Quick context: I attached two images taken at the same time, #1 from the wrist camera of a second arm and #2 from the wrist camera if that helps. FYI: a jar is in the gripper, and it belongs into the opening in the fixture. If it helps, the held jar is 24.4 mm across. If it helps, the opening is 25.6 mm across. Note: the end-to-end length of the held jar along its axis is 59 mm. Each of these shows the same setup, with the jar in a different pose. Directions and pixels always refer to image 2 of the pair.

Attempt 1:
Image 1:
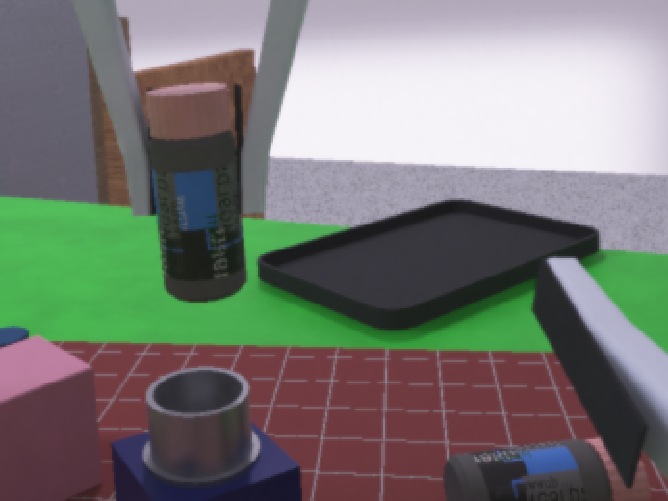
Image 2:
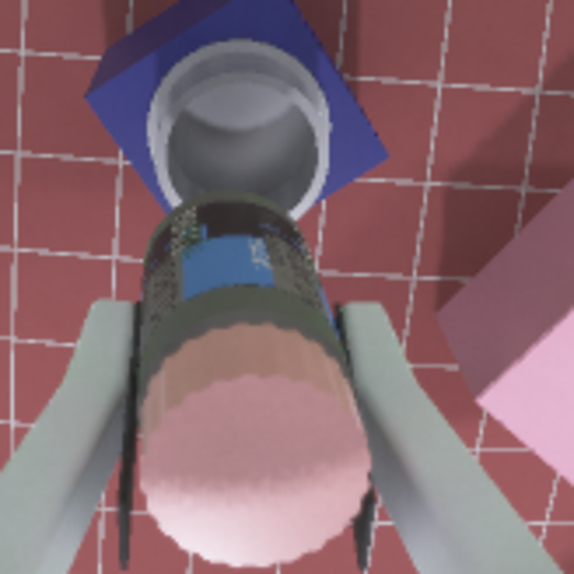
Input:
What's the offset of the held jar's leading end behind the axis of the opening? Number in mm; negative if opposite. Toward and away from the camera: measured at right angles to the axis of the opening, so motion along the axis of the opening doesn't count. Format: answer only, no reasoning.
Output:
8.4

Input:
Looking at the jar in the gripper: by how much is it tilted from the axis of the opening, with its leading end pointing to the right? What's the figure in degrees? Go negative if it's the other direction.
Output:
-1.8

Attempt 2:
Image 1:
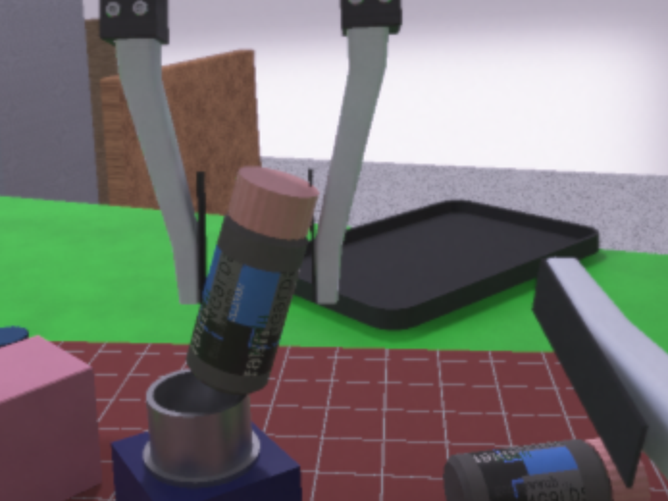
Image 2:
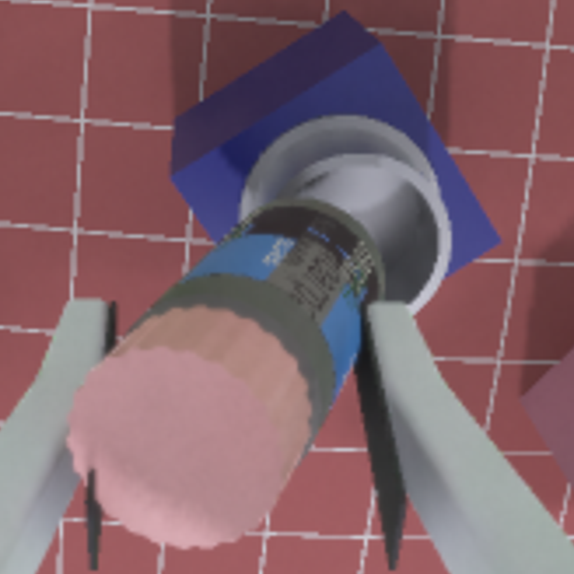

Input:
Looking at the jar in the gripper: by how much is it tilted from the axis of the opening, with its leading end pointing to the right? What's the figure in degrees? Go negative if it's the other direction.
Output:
16.9

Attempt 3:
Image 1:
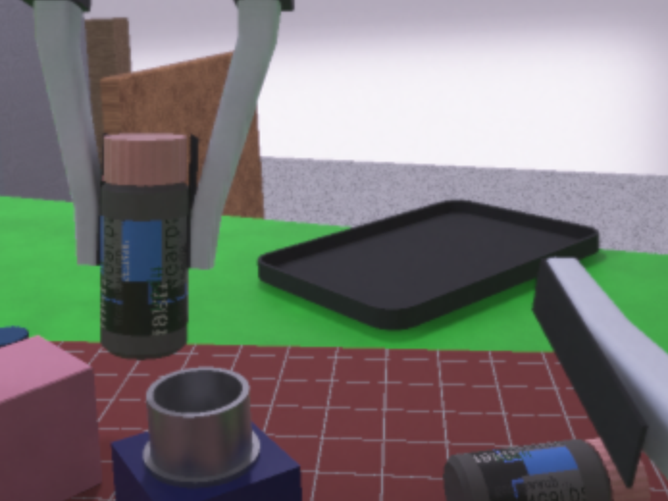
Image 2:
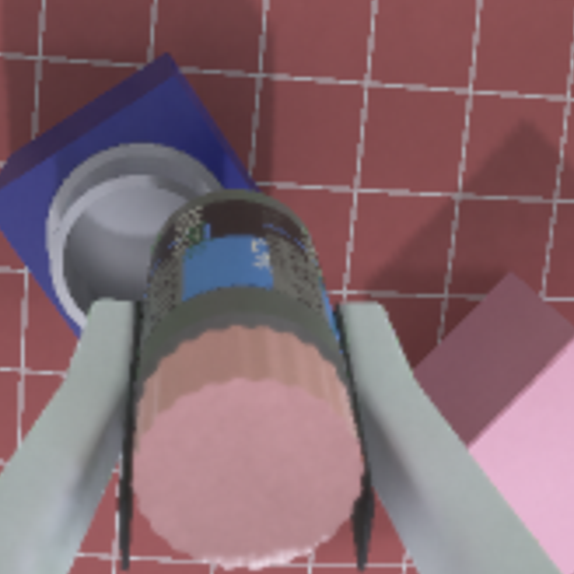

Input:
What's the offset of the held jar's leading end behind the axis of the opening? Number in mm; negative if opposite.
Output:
-2.3

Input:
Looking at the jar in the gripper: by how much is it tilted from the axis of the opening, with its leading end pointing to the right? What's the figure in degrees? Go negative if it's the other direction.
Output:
4.0

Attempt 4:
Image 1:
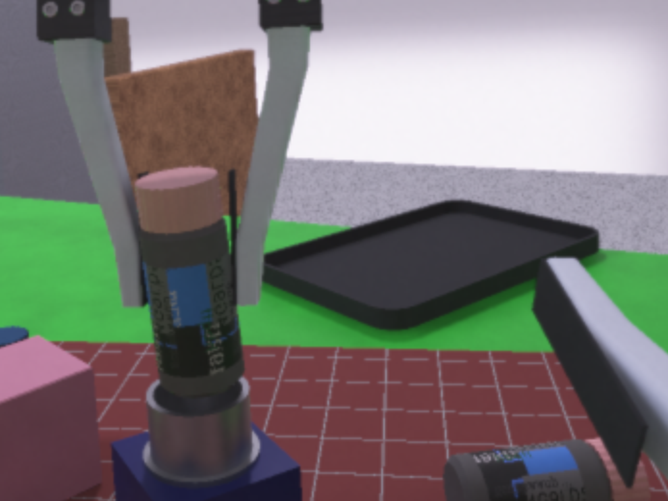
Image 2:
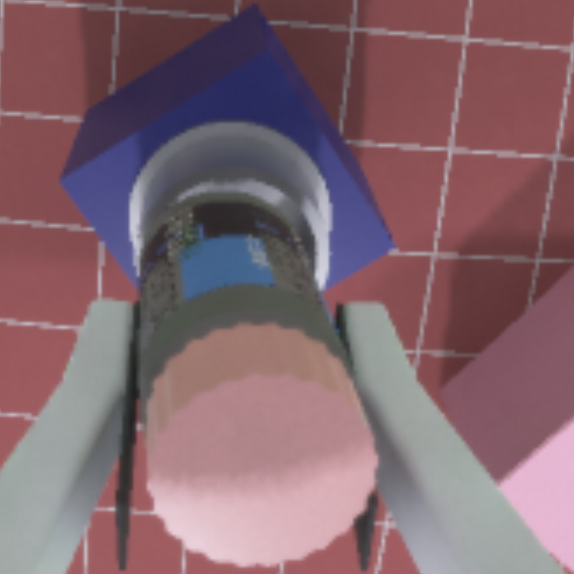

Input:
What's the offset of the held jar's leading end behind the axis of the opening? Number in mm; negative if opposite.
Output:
-0.6

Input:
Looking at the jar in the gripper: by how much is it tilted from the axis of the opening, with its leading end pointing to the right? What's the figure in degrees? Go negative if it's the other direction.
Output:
-3.4
